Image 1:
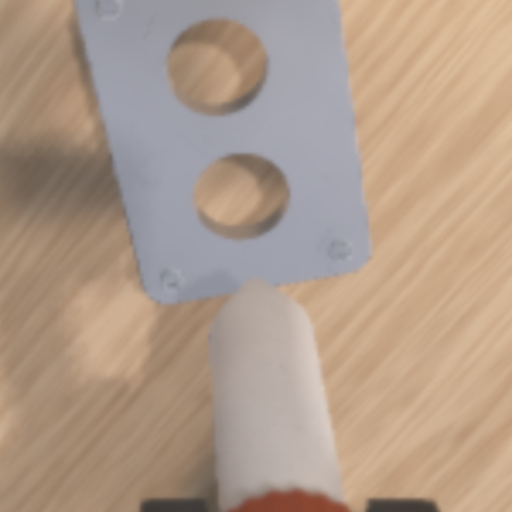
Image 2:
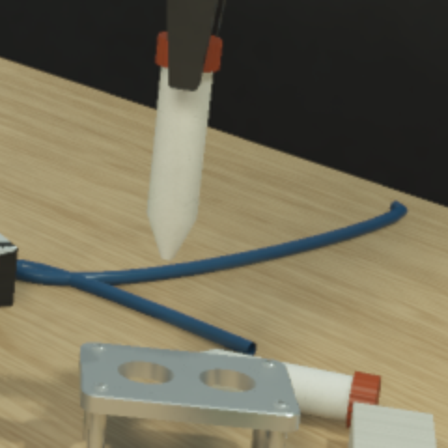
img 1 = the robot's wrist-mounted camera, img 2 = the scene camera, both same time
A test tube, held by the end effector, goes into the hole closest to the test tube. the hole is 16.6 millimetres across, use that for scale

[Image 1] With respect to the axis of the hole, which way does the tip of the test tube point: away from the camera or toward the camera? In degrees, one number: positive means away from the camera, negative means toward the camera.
0
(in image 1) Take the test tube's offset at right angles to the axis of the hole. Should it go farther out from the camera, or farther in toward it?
Farther out from the camera, 3 mm.
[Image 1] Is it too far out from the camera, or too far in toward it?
Too far in toward the camera, 3 mm.
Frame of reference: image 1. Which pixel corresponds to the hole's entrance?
(241, 197)
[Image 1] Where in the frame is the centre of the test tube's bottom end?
(254, 288)
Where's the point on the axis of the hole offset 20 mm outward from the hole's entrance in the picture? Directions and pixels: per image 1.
(248, 253)
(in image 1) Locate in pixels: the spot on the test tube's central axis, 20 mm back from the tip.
(264, 364)
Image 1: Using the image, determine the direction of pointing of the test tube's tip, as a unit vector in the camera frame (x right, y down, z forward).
[0.00, -0.52, 0.85]
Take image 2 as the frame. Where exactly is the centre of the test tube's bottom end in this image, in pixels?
(167, 257)
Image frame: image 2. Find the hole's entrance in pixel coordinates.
(145, 372)
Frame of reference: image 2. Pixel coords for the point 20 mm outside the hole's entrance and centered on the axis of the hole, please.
(152, 307)
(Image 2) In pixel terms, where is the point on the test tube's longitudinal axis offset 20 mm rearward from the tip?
(174, 191)
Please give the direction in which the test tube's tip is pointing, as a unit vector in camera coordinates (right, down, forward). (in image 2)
[-0.08, 0.98, 0.19]
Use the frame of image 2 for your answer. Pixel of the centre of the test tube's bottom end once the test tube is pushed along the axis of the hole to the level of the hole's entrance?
(155, 373)
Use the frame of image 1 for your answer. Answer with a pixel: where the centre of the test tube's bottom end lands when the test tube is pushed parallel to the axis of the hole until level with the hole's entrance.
(241, 183)
